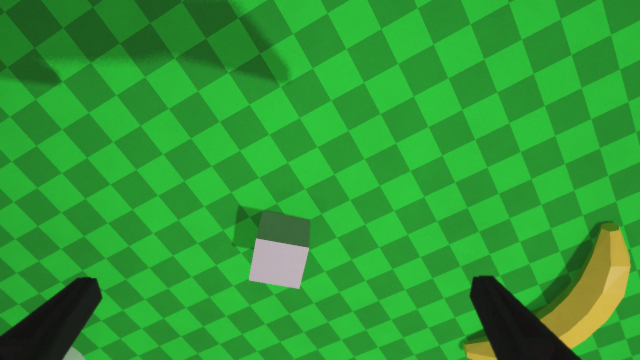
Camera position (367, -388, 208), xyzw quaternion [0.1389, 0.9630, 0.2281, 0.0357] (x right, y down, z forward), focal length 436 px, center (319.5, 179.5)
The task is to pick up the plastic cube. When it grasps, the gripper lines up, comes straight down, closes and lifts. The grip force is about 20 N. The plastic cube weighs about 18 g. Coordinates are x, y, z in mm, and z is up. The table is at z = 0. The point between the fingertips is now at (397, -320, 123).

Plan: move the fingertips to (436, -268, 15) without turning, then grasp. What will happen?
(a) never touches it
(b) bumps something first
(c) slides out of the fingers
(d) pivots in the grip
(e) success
e

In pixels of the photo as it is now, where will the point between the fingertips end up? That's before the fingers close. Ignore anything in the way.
(261, 240)

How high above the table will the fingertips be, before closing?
15 mm

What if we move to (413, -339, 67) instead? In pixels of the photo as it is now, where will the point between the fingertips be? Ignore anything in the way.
(237, 149)

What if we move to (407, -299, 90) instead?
(285, 274)

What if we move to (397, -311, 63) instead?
(304, 199)
